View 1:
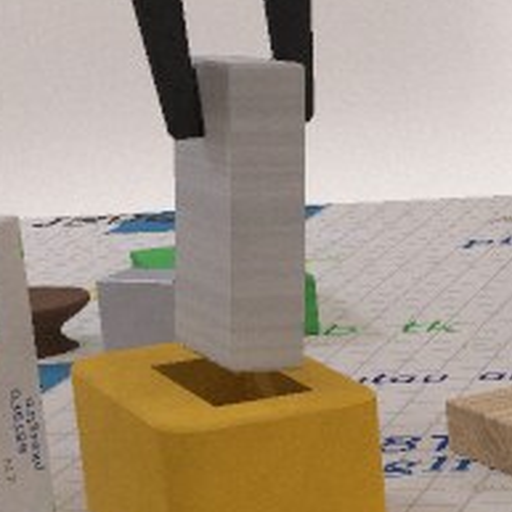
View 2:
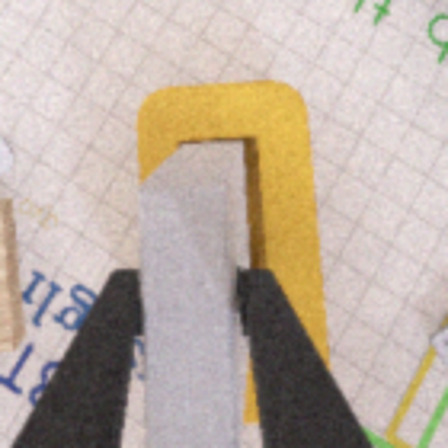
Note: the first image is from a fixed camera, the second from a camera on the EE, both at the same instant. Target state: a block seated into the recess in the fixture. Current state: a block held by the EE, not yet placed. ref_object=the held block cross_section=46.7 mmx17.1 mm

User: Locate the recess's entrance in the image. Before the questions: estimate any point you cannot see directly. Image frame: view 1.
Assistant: (229, 378)
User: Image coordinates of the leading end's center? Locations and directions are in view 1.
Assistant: (238, 357)
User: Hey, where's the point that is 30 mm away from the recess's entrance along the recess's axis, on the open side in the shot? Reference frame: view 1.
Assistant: (215, 251)
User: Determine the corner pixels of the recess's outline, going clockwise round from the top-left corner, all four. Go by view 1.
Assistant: (149, 366), (241, 351), (314, 390), (215, 407)
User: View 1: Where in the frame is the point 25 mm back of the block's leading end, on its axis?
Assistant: (237, 250)
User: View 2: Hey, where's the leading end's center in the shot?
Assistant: (217, 227)
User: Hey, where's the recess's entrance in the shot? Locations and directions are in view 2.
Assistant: (223, 232)
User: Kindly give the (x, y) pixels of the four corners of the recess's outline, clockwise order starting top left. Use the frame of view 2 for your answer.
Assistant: (177, 140), (257, 135), (272, 327), (188, 333)
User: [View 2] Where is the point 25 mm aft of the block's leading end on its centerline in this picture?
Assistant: (208, 252)
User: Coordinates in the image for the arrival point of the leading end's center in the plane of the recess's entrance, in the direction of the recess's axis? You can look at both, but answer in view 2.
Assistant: (216, 223)
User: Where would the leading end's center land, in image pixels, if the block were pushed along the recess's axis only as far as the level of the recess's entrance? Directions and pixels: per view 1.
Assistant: (240, 378)
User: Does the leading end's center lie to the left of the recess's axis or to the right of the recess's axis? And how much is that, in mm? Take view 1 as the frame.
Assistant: Right, 2.6 mm
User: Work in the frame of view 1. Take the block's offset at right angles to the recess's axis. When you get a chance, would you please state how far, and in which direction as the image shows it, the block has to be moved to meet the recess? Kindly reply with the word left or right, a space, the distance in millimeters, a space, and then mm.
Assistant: left 2.6 mm
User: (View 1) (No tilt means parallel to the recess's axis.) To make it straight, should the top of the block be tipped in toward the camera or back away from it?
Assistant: It should be tipped 3 degrees in toward the camera.
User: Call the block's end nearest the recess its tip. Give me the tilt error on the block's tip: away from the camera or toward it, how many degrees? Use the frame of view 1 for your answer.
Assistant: Toward the camera, 3°
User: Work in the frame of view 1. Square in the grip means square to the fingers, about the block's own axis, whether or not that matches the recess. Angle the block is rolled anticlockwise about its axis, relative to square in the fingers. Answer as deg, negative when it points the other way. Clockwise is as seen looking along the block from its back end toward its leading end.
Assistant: 3
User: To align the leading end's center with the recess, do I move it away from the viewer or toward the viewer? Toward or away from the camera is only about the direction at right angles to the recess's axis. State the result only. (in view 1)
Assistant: Away
